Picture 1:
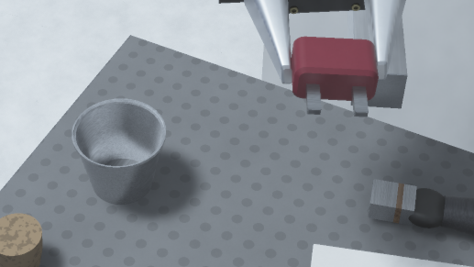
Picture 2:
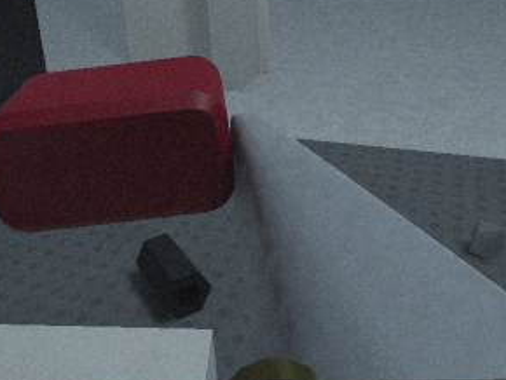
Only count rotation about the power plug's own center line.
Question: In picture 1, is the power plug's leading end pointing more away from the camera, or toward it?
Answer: toward

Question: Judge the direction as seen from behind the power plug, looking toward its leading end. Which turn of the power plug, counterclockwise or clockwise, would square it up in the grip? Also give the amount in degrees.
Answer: clockwise, 6.9°

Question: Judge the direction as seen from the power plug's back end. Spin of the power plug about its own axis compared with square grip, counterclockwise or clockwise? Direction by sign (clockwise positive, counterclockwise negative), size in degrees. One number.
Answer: -6.9

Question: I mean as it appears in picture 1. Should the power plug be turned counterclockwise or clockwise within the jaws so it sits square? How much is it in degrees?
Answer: counterclockwise, 6.9°
